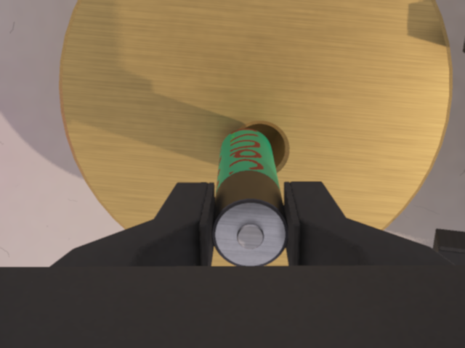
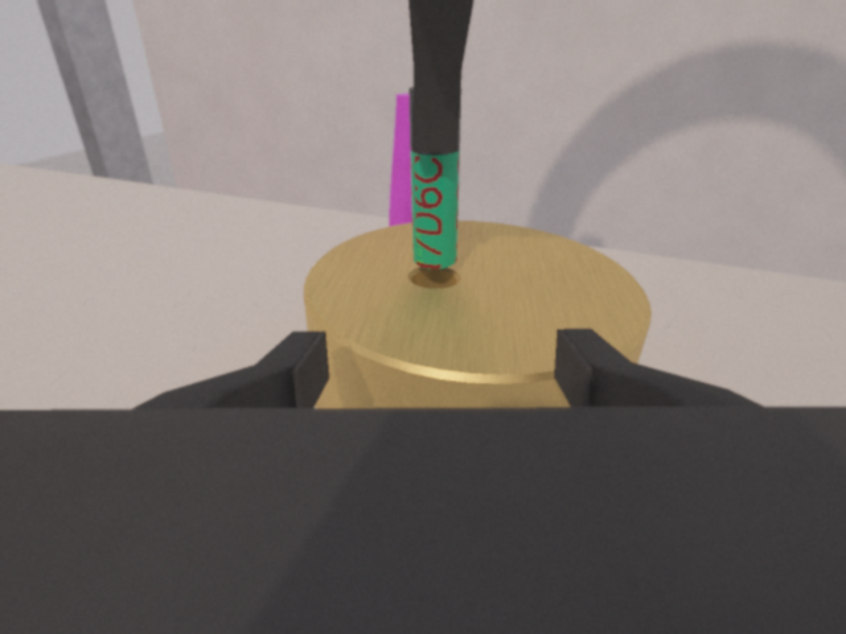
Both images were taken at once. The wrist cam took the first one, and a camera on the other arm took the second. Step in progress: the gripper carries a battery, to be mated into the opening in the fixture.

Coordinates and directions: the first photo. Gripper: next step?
Swing the battery's rear end 2° toward the top of the picture, pivoting on its tip. Move the battery 5 mm to the right. Then guide it straight in.
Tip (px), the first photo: (245, 153)
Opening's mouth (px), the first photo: (259, 150)
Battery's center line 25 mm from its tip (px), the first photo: (247, 177)
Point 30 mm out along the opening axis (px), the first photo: (261, 175)
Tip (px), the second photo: (435, 259)
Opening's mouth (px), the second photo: (434, 276)
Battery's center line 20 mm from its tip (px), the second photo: (435, 213)
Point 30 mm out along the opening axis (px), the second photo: (437, 205)
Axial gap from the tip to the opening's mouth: 5 mm
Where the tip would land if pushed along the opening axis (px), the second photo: (434, 271)
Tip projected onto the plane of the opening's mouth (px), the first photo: (245, 149)
